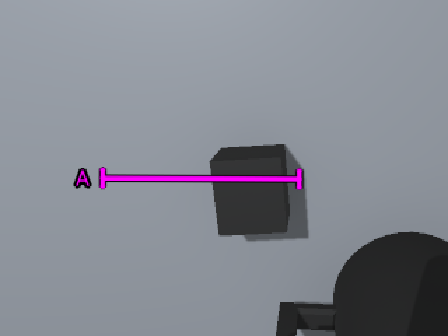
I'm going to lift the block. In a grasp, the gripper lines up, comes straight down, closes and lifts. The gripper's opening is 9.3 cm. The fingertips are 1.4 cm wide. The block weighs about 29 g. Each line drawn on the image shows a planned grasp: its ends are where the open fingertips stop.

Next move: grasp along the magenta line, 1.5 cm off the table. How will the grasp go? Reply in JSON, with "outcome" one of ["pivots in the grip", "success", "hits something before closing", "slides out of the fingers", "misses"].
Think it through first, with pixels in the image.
Open fingertips: (102, 178) and (299, 179)
Way in: clear.
The fingers overlap it by 1.4 cm from their tips.
Width at the pads: 3.1 cm
Once gripped, the pads press on it head-on.
Weight: about 29 g
Center of mass: (252, 188), 0.5 cm horizontally from the middle of where it's gripped
The pads can hold that.
Answer: {"outcome": "success"}
